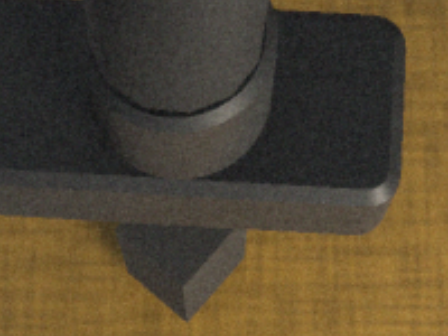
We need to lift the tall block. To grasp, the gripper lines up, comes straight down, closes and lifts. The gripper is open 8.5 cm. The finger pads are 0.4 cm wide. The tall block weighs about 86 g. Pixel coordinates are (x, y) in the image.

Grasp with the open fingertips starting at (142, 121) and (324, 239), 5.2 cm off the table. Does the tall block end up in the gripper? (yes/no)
no
